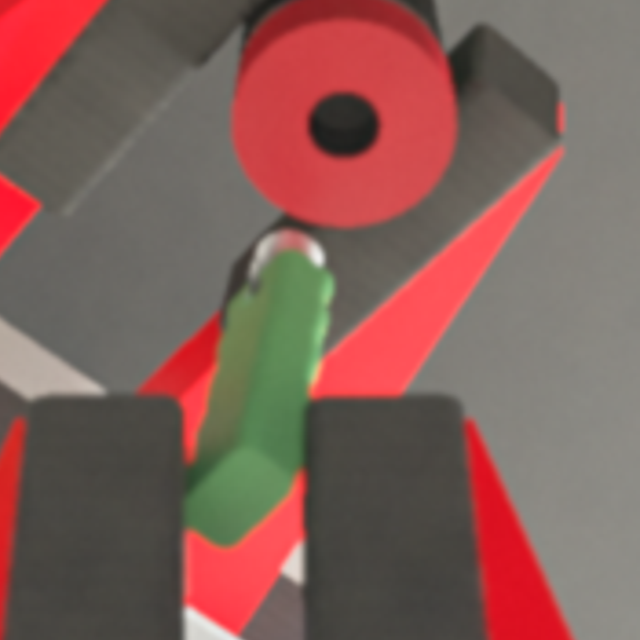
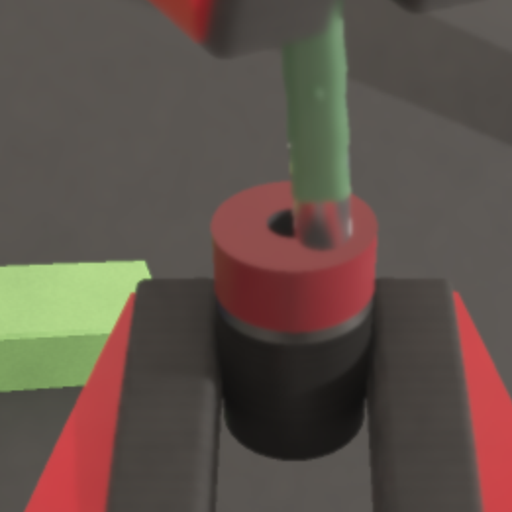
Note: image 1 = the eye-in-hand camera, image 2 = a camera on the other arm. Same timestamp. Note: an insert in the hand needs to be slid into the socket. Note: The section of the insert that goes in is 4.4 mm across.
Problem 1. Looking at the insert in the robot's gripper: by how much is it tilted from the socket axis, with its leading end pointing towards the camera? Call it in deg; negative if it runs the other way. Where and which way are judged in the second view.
-3
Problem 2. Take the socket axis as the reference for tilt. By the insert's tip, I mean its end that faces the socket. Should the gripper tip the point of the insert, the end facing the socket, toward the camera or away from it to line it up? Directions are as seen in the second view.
Toward the camera
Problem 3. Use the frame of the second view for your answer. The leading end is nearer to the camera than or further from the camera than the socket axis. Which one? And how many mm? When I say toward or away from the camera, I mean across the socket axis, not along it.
8 mm nearer
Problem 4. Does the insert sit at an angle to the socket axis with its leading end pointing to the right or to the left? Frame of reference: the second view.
Right
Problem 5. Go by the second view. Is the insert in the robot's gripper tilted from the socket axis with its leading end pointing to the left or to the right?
Right
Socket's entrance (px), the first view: (343, 125)
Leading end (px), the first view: (289, 259)
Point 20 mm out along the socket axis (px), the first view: (347, 260)
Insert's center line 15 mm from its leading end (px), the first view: (263, 373)
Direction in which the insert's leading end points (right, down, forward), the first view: [0.13, -0.60, 0.79]
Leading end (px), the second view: (323, 234)
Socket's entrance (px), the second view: (294, 223)
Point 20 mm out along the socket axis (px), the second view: (294, 7)
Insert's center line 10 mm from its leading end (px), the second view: (317, 123)
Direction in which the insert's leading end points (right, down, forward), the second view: [0.06, 0.71, 0.70]
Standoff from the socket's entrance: 4 mm
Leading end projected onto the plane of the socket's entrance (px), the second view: (322, 278)
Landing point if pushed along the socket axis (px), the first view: (290, 232)
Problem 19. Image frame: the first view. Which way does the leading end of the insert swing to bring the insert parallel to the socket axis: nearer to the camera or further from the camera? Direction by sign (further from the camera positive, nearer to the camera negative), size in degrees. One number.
0
